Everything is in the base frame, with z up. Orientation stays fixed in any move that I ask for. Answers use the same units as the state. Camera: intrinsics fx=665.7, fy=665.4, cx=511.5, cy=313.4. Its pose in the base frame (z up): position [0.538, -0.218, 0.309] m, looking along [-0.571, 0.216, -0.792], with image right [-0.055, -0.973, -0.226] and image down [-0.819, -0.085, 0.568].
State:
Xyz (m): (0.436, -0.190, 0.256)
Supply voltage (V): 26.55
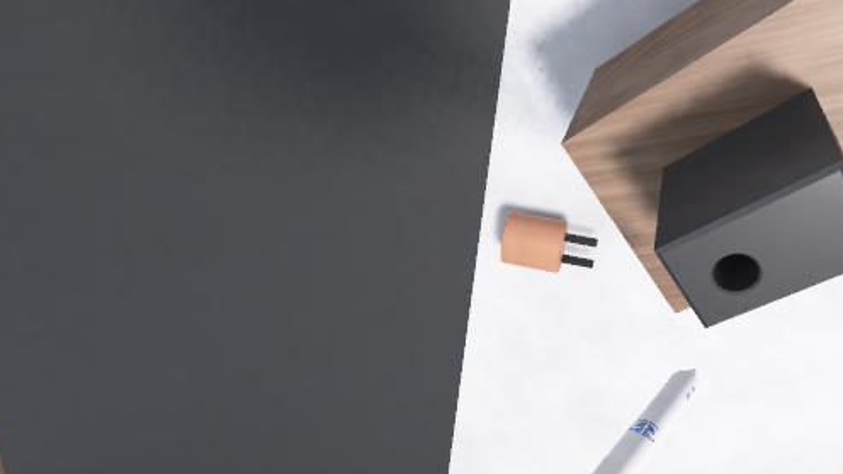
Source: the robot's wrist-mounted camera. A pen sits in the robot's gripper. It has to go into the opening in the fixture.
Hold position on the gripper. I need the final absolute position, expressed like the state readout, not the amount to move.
(0.436, -0.190, 0.256)

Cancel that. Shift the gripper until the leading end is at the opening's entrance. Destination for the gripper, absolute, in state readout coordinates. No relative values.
(0.467, -0.198, 0.252)

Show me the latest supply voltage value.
26.55 V
